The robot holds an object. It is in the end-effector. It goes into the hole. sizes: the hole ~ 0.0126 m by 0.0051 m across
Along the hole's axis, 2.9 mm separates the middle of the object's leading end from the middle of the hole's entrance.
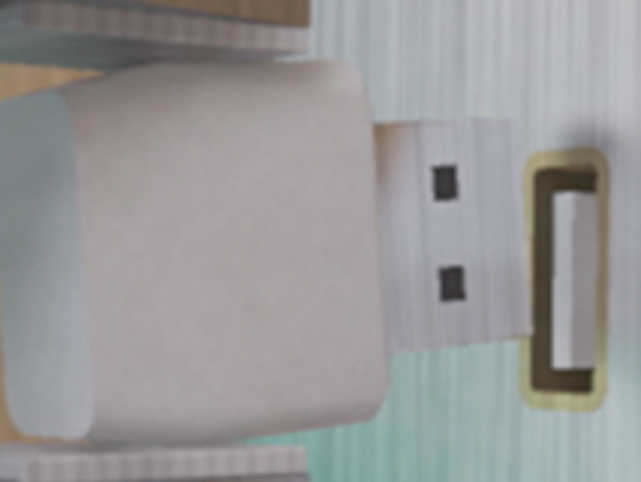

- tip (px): (500, 228)
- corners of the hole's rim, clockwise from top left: (533, 167), (599, 162), (595, 396), (530, 393)
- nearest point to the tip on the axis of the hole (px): (524, 278)
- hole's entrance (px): (563, 280)

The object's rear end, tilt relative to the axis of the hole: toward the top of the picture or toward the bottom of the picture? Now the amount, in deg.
6° down

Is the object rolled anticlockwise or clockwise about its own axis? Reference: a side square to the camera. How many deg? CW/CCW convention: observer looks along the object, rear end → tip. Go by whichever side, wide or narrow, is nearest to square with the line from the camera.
1° clockwise
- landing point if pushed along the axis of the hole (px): (539, 230)

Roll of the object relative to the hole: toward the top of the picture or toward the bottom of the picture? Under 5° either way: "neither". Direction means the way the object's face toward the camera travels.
neither
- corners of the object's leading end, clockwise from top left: (465, 122), (521, 115), (535, 337), (479, 337)
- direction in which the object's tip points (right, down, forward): [0.81, -0.09, 0.57]

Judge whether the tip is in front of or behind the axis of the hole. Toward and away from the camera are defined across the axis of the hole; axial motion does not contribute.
behind

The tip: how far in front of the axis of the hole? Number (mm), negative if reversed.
-2.1
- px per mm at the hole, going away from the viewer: 12.9
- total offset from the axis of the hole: 3.4 mm
